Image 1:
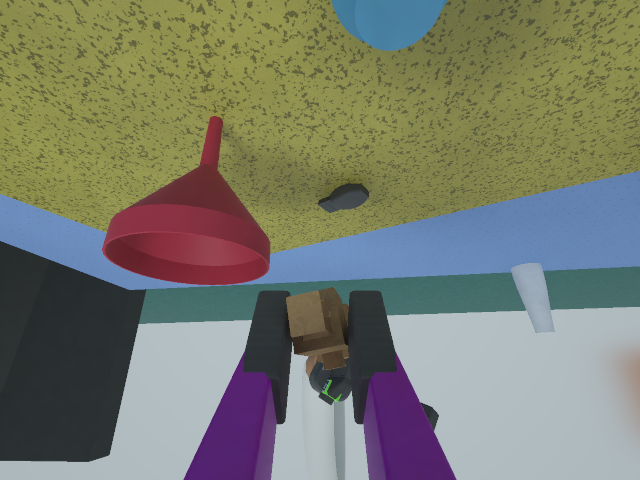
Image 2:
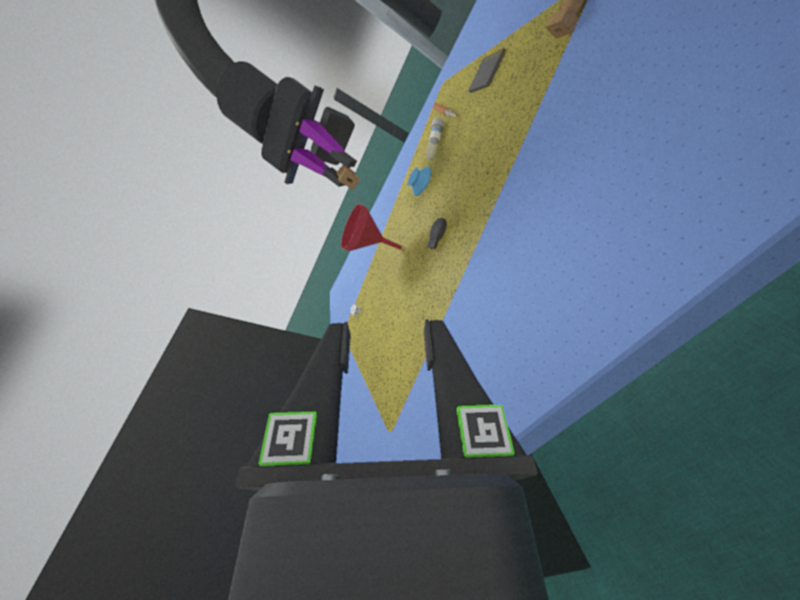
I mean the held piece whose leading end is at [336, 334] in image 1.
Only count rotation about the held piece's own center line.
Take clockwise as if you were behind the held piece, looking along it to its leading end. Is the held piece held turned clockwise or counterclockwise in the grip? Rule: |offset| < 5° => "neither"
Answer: Counterclockwise

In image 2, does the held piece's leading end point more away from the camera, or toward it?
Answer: Toward
